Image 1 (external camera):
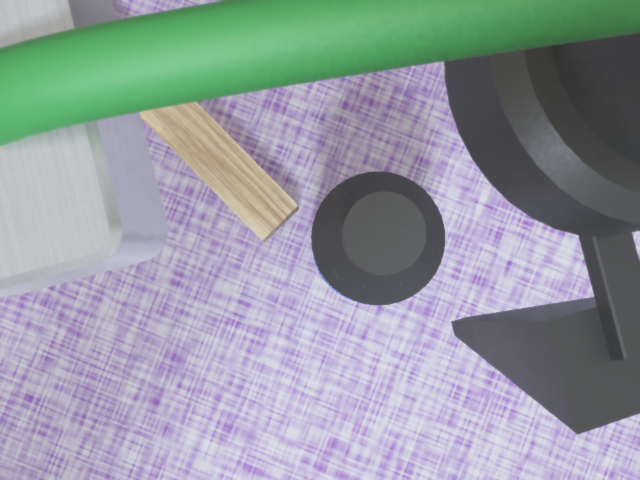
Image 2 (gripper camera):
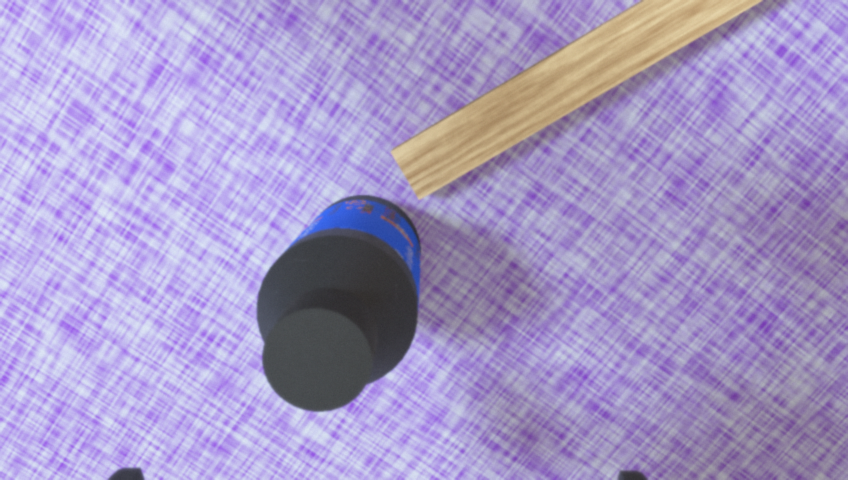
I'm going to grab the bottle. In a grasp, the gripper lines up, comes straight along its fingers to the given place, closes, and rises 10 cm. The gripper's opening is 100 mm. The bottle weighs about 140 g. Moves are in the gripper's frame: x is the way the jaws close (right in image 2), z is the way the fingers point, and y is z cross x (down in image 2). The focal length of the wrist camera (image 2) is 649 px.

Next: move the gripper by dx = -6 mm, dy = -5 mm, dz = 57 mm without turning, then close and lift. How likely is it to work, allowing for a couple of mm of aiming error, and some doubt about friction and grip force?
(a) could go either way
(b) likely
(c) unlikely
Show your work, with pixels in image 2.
Open fingertips: (193, 294) and (549, 296)
Their height above the table: 101 mm
Way in: clear.
The fingers overlap it by 23 mm from their tips.
Width at the pads: 29 mm
Once gripped, the pads press on it about 25° from head-on.
Weight: about 140 g
Center of mass: (349, 284)
The pads can hold that.
Answer: b
